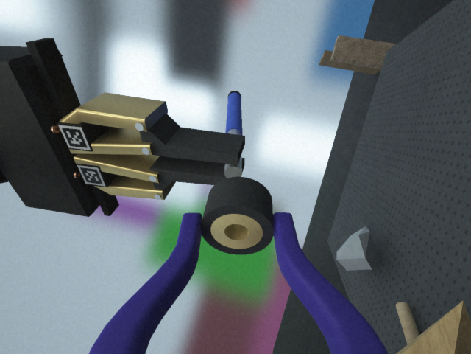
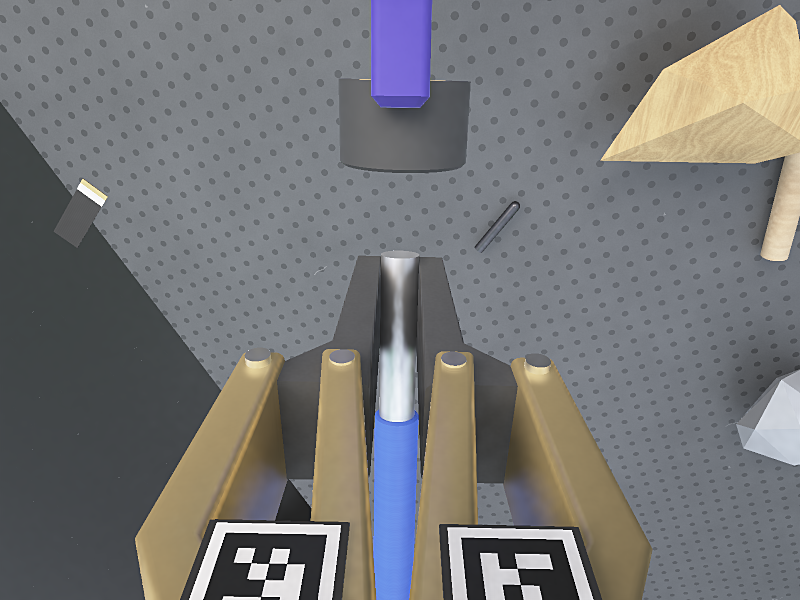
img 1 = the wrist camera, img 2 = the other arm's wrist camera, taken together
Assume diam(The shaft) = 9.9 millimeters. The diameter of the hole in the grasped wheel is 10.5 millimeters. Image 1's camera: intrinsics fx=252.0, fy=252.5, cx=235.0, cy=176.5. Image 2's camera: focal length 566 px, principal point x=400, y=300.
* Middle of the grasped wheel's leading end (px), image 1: x=240, y=201
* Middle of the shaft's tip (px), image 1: x=233, y=173
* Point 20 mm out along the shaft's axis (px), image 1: x=232, y=197
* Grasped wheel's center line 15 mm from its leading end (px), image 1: x=237, y=224
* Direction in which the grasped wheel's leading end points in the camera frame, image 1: [0.09, -0.60, 0.79]
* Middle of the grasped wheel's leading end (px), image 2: x=402, y=163
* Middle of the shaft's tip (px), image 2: x=400, y=254
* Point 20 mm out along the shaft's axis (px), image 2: x=401, y=175
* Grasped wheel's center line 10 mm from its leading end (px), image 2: x=403, y=122
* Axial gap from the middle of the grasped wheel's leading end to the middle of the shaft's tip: 2.3 cm
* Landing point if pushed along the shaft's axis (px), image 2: x=401, y=251
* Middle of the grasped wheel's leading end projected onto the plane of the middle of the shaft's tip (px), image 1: x=239, y=173
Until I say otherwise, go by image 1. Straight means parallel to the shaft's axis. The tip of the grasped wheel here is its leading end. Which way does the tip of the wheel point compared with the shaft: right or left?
Right
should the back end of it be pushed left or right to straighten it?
right
